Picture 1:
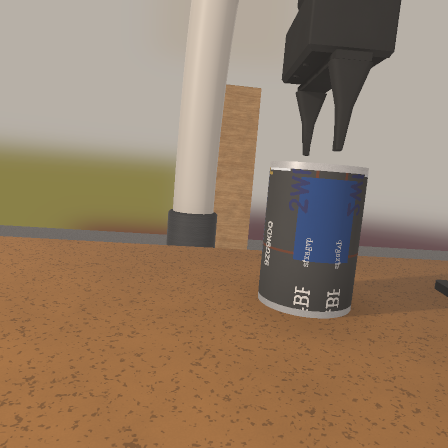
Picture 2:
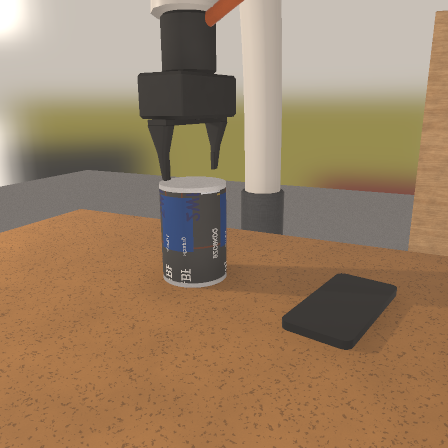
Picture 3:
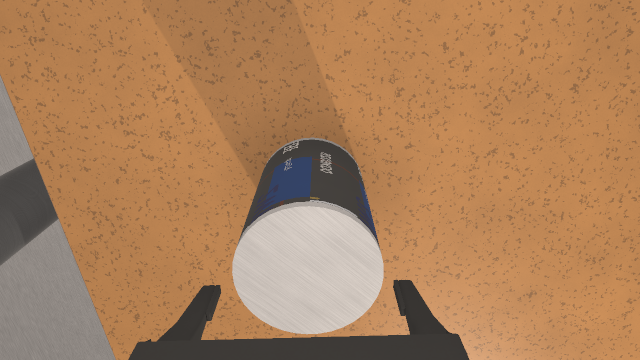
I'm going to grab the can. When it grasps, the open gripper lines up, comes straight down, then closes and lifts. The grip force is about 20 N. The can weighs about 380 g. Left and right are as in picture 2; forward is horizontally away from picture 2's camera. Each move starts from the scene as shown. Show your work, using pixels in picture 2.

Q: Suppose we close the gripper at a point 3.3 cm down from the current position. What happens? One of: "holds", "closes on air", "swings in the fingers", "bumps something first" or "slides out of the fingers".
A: Open fingertips: (170, 211) and (212, 196)
Their height above the table: 8.5 cm
Way in: clear.
The fingers overlap it by 2.5 cm from their tips.
Width at the pads: 7.3 cm
Once gripped, the pads press on it head-on.
Weight: about 380 g
Center of mass: (193, 229), 0.2 cm horizontally from the middle of where it's gripped
The pads can hold that.
Answer: holds

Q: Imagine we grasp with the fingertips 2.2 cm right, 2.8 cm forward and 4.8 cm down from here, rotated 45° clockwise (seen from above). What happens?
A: Open fingertips: (180, 212) and (246, 207)
Their height above the table: 7.1 cm
Way in: a finger hits the can at (178, 179).
Answer: A finger hits the can on the way in.

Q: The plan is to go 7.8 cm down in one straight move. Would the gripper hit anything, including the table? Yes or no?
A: Path of the gripper's tip: (192, 174) to (194, 241)
Height above the table: 11.8 cm to 4.0 cm
After 6.3 cm, the body of the gripper hits the can at (170, 187).
Answer: Yes

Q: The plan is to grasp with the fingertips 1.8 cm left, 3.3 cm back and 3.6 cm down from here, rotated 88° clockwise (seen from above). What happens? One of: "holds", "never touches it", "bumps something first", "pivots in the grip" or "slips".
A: Open fingertips: (143, 209) and (206, 218)
Their height above the table: 8.2 cm
Way in: clear.
The fingers overlap it by 2.8 cm from their tips.
They meet a corner or a slope.
That's too steep for friction to hold.
Answer: slips

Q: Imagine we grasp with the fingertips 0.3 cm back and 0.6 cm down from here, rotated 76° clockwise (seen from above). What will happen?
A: Open fingertips: (158, 178) and (227, 181)
Their height above the table: 11.3 cm
Way in: clear.
Between the pads: nothing. They close 0.3 cm short of it.
Answer: The fingers miss it, and close on air.
